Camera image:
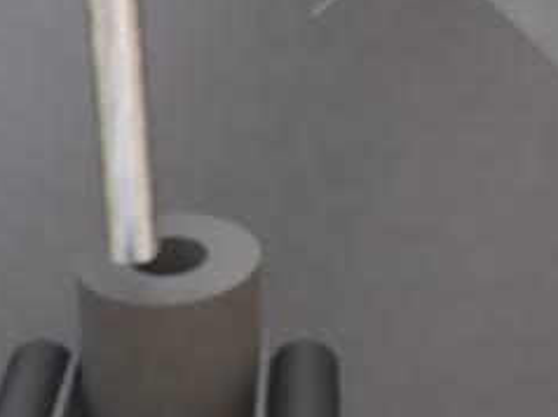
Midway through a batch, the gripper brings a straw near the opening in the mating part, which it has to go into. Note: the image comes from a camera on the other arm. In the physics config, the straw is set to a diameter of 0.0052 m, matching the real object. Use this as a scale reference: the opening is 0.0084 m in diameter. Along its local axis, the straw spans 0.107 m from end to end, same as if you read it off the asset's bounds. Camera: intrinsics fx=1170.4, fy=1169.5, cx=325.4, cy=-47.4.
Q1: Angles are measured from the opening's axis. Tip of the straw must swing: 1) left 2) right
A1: 1
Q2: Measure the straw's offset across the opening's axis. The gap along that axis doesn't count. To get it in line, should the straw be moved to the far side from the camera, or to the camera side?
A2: To the far side from the camera, 8.6 mm.
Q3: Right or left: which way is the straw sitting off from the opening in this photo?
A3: left
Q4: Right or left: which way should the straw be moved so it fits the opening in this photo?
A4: right
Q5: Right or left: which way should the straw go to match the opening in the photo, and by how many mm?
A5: Right, 3.5 mm
